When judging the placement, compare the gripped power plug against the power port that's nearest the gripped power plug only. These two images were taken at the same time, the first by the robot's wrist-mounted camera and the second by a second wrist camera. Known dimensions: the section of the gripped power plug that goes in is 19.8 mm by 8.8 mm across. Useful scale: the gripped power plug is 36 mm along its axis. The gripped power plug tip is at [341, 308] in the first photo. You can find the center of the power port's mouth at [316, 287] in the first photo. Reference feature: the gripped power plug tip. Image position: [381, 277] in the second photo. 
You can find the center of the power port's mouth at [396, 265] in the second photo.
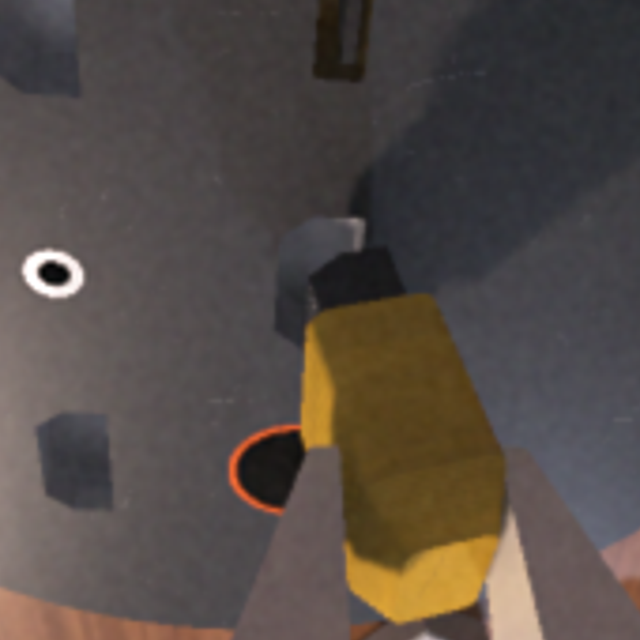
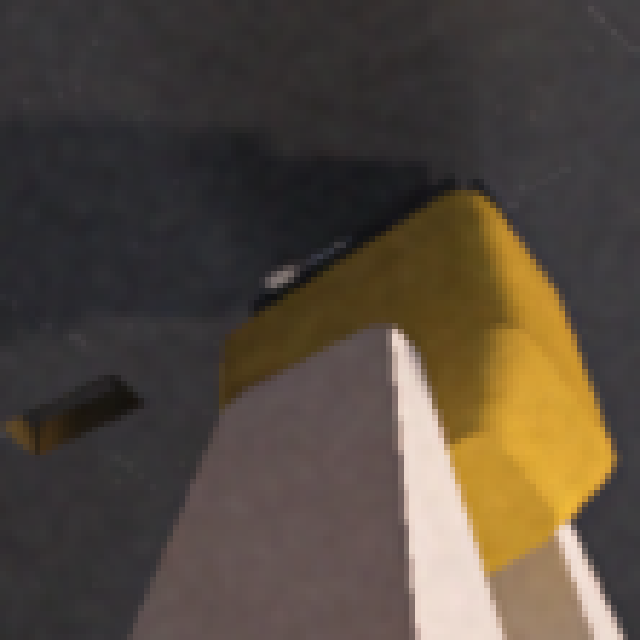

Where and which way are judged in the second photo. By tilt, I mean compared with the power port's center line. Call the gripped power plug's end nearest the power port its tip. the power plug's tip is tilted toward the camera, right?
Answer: no
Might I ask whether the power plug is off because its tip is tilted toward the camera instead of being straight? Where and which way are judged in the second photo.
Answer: No
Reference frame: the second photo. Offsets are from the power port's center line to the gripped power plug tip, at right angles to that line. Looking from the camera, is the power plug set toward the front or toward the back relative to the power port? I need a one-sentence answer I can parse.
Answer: It is set toward the front.
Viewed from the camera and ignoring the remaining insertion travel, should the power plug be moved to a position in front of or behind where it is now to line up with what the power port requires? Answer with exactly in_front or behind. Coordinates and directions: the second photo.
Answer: behind
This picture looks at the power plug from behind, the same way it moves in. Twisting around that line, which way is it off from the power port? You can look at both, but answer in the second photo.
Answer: Counterclockwise.
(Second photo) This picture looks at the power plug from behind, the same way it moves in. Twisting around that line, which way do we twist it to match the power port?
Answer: Clockwise.
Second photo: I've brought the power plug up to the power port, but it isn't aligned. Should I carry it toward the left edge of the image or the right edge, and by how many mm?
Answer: The right edge, 1 mm
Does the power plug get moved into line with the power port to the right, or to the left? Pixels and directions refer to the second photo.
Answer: right
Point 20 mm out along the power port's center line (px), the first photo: [319, 407]
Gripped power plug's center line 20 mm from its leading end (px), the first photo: [393, 447]
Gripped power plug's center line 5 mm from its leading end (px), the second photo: [386, 305]
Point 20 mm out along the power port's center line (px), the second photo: [419, 448]
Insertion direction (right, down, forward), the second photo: [-0.03, -0.70, 0.72]
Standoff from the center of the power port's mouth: 4 mm
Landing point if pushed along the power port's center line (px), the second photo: [378, 245]
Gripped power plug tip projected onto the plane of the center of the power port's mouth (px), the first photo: [340, 287]
